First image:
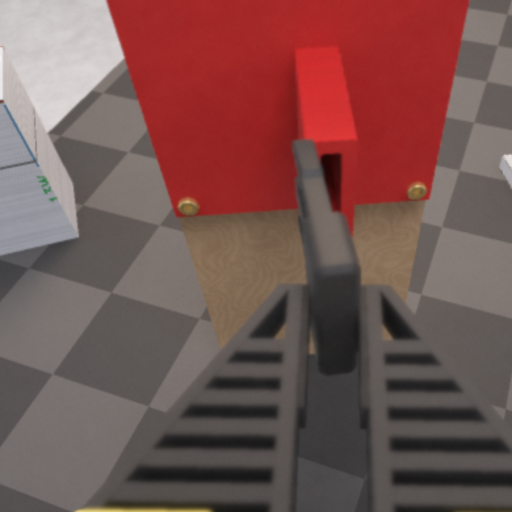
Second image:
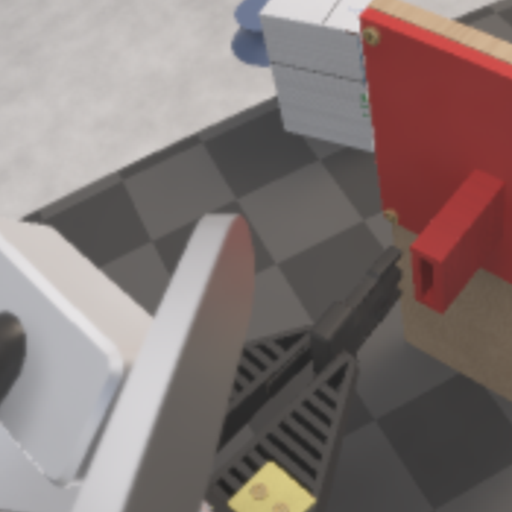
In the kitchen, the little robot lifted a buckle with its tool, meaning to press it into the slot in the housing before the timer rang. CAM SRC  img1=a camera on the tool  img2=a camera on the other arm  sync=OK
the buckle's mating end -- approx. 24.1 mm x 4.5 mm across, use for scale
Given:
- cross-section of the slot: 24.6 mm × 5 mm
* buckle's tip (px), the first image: (305,184)
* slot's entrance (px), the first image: (331,194)
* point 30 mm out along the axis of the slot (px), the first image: (345,292)
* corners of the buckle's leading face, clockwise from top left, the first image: (291,140), (313,138), (316,222), (298,224)
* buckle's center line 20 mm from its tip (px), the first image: (318,243)
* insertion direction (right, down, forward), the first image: [-0.10, -0.82, 0.57]
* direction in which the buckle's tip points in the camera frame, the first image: [-0.16, -0.74, 0.66]
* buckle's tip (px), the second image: (396,270)
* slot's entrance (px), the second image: (427,281)
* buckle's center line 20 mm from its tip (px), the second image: (362,313)
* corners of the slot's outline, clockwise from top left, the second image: (419,256), (432,263), (434,305), (422,298)
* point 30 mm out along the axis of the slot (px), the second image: (373,349)
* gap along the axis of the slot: 7.0 mm
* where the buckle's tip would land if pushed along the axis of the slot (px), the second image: (409,255)
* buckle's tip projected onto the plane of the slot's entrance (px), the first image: (303,163)

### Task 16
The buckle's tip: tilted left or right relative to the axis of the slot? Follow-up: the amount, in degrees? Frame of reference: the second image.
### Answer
0.8° left

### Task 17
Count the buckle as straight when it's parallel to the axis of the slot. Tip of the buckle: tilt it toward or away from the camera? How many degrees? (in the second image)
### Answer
Toward, 7.6°

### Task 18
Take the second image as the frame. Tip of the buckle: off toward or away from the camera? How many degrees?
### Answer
Away, 7.6°

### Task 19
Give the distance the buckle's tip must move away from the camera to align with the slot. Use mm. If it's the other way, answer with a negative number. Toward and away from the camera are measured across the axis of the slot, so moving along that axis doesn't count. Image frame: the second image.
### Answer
6.7

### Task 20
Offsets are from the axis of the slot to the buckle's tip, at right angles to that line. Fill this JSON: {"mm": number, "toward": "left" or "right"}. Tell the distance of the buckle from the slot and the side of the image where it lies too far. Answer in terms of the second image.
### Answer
{"mm": 9.9, "toward": "left"}

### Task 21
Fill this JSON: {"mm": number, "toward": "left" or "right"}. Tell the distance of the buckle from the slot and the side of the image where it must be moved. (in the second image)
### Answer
{"mm": 9.9, "toward": "right"}
